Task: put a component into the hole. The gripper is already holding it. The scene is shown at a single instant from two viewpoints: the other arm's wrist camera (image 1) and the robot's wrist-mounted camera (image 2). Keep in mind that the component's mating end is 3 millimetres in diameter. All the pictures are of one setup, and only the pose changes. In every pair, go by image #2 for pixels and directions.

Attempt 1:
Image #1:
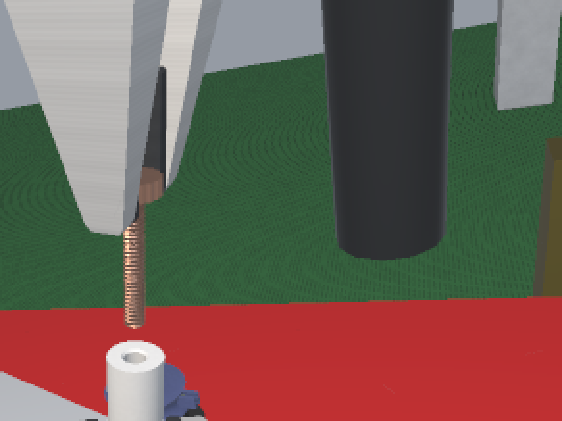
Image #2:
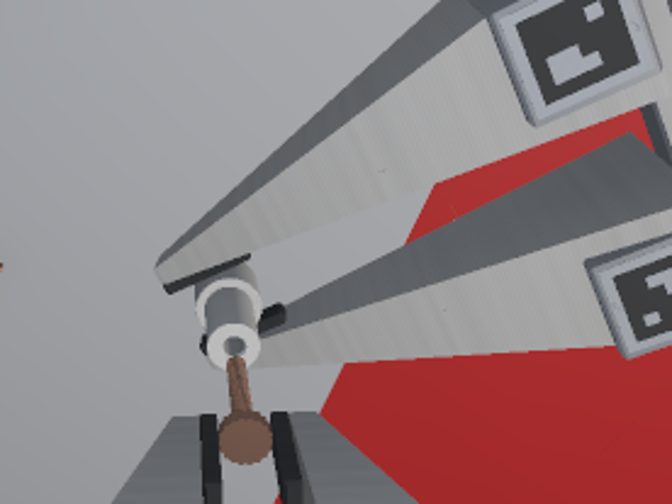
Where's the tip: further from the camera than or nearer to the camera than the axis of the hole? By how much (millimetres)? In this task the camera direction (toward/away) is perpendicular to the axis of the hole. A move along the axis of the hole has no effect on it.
0.0 mm
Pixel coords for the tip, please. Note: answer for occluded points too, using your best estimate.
(235,363)
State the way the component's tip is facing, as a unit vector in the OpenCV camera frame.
[0.04, -0.42, 0.91]
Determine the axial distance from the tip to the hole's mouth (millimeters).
5.5

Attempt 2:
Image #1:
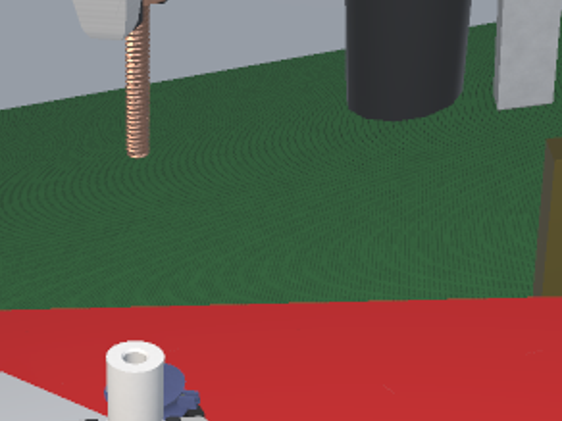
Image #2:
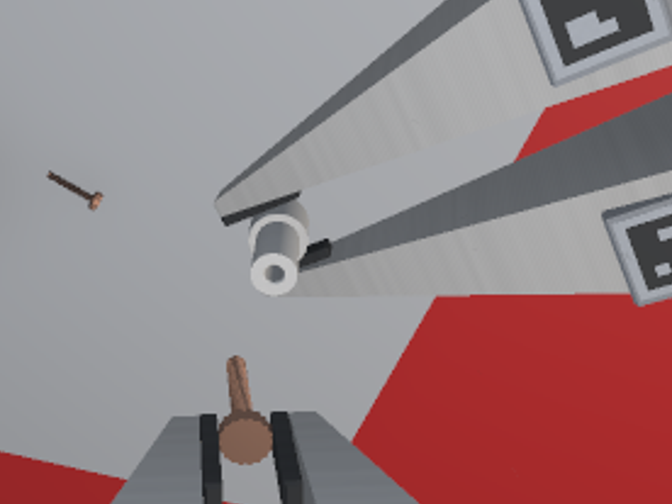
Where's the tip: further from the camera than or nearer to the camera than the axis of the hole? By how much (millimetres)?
1.7 mm further
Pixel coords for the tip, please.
(235,363)
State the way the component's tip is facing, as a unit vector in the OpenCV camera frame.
[0.04, -0.42, 0.91]
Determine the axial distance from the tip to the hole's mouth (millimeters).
28.5

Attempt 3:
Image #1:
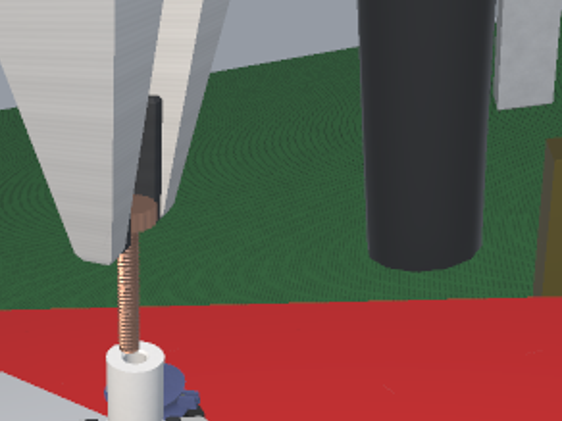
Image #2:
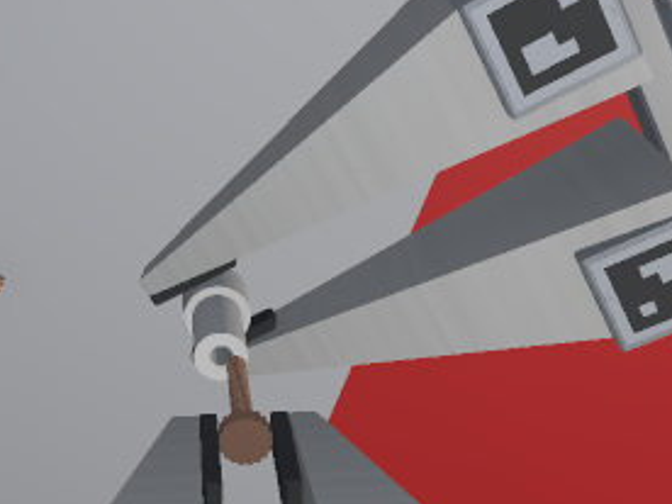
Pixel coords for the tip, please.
(235,363)
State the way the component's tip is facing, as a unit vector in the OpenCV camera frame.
[0.04, -0.42, 0.91]
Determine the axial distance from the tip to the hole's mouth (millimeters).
2.6
